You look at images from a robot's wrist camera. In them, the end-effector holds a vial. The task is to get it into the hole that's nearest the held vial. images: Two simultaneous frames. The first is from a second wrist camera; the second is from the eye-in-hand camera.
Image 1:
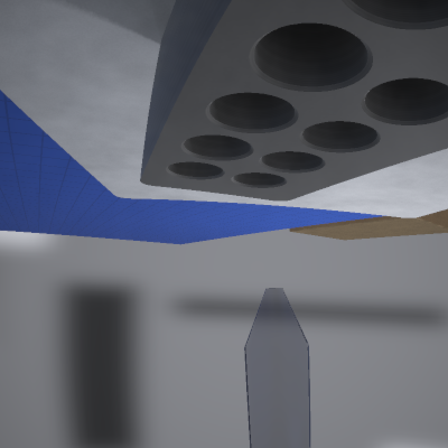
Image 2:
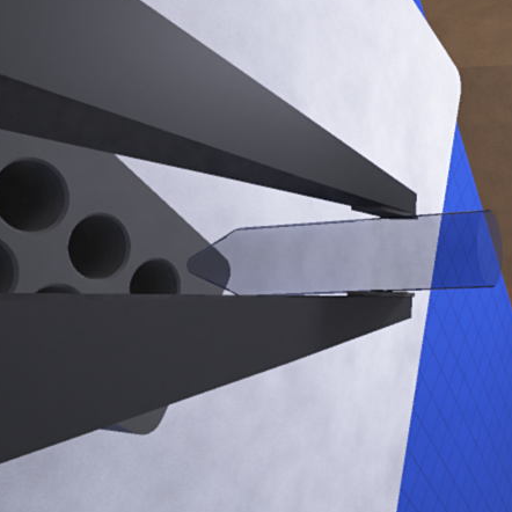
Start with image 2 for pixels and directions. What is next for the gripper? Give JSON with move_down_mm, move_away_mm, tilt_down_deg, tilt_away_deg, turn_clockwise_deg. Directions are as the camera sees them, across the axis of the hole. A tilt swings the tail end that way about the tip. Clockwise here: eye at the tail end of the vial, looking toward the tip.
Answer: {"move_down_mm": -3.6, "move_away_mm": 5.1, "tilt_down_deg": 5, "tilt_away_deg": 0, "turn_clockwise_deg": 0}
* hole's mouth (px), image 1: (292, 163)
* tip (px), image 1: (274, 287)
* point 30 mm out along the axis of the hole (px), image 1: (289, 268)
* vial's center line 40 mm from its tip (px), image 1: (279, 432)
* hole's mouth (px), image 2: (100, 247)
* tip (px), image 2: (193, 265)
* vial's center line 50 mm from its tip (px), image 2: (374, 255)
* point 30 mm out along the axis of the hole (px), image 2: (191, 251)
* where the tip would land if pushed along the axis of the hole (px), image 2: (82, 260)
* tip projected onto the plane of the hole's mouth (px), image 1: (278, 156)
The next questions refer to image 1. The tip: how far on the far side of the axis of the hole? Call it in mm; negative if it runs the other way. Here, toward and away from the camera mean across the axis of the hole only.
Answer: -5
